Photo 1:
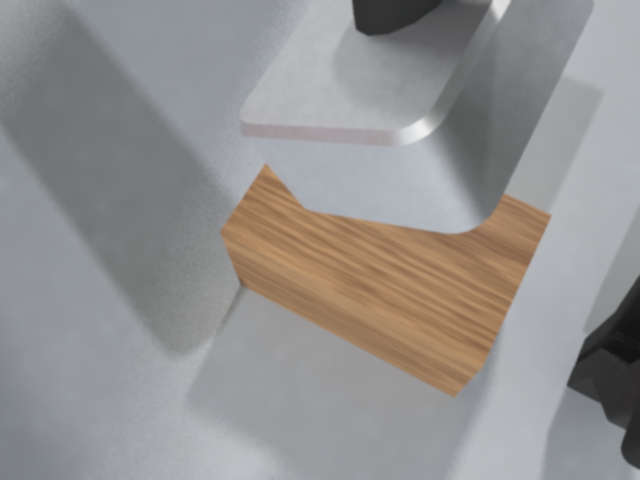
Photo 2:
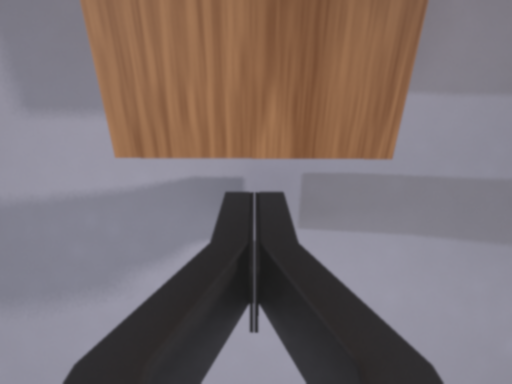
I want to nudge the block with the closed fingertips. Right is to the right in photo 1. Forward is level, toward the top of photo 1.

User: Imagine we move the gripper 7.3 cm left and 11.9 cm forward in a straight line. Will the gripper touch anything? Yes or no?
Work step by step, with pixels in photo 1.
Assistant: Path of the gripper's tip: [611, 378] to [344, 42]
Height above the table: 1.2 cm to 1.2 cm
After 3.0 cm, a finger hits the block at [549, 215].
Answer: Yes
